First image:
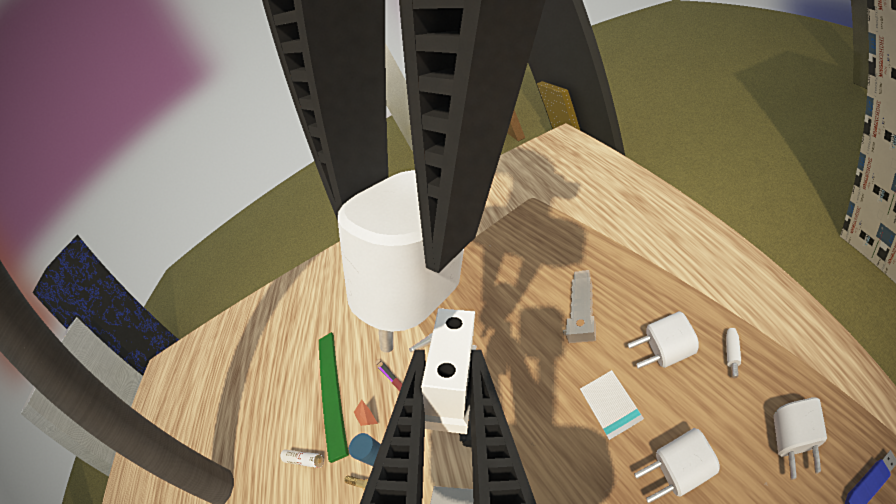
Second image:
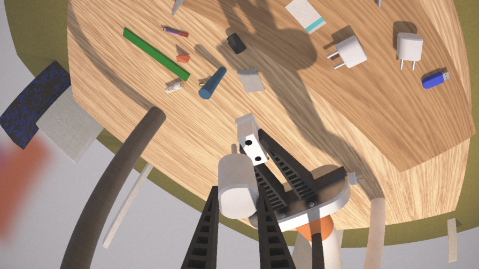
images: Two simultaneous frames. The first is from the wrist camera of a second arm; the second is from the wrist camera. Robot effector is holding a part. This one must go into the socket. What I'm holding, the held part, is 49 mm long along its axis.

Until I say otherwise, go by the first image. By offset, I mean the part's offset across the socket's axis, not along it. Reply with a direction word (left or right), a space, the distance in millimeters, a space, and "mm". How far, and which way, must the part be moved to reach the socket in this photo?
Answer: right 14 mm
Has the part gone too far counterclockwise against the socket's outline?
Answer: No
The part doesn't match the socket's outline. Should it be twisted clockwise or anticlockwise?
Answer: anticlockwise
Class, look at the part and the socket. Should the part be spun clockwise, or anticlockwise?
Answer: anticlockwise
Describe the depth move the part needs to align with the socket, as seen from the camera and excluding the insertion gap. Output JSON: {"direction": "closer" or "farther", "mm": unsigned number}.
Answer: {"direction": "closer", "mm": 7}
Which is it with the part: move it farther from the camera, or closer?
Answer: Move it closer to the camera, 7 mm.
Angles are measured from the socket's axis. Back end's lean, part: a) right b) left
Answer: a
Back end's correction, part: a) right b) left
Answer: b
